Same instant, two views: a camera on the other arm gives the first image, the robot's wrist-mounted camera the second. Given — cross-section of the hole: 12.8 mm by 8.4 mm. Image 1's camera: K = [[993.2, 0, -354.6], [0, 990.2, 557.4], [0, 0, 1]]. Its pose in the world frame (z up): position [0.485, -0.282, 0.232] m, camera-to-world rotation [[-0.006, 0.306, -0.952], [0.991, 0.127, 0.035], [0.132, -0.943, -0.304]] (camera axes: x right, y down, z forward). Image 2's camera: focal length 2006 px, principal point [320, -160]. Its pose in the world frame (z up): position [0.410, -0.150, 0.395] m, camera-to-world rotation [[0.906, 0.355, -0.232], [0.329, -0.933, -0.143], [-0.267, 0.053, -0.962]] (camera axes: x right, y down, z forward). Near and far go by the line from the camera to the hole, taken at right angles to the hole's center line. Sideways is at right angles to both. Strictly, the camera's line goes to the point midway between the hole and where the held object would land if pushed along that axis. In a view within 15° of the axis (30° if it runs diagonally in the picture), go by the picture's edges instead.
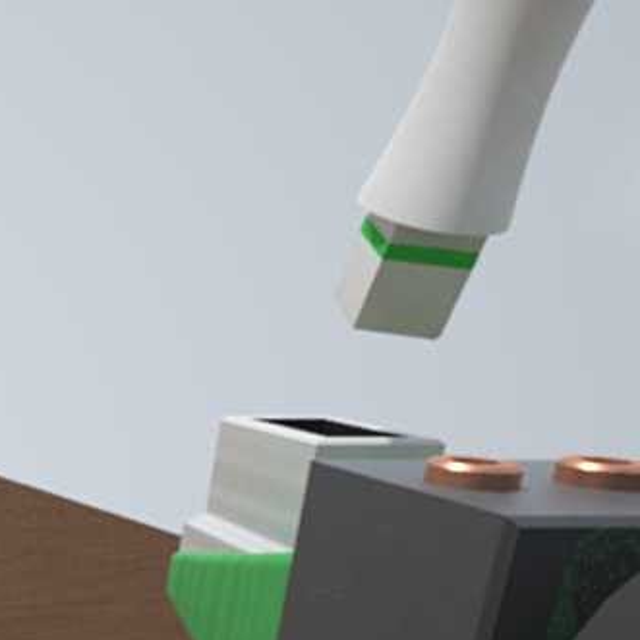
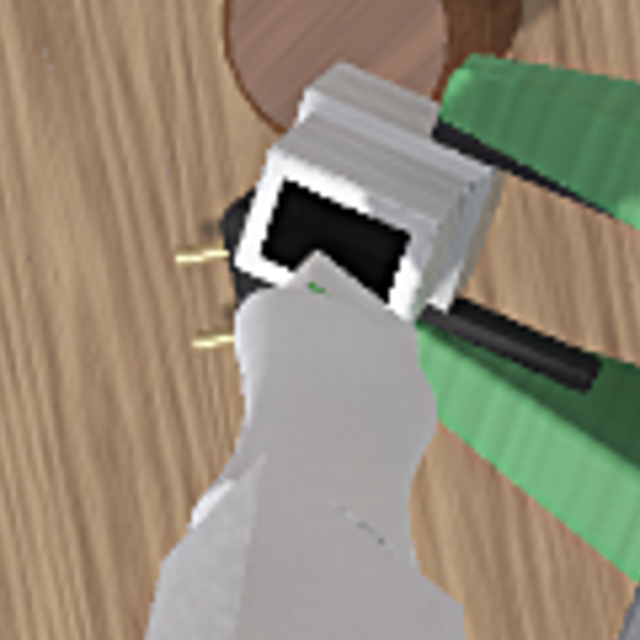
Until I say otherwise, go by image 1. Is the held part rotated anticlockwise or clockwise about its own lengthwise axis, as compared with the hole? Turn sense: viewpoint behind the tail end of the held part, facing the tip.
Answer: clockwise

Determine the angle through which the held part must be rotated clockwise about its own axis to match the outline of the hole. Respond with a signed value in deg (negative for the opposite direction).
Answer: -23

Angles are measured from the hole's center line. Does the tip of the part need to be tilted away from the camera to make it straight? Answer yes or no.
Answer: no

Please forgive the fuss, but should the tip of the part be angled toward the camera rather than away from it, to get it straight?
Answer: Yes

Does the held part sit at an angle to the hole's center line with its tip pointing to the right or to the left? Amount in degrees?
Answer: left, 11 degrees

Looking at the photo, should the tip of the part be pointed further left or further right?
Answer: It should be pointed further right.

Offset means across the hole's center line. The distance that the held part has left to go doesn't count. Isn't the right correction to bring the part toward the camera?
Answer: No

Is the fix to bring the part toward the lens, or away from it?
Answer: Away from the lens, 3.9 mm.
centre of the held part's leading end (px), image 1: [382, 317]
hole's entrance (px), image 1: [325, 427]
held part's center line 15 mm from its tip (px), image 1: [455, 152]
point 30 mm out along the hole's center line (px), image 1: [384, 115]
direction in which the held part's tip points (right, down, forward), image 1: [-0.03, 0.84, 0.54]
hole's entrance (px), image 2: [333, 245]
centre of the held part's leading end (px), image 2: [341, 315]
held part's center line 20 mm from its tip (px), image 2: [328, 440]
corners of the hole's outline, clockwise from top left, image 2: [282, 176], [411, 233], [383, 315], [256, 256]
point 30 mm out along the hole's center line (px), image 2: [203, 384]
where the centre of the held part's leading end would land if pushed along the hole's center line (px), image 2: [383, 266]
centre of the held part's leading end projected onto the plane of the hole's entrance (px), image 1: [359, 434]

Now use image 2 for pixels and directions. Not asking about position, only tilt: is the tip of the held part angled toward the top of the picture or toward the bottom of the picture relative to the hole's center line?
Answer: up
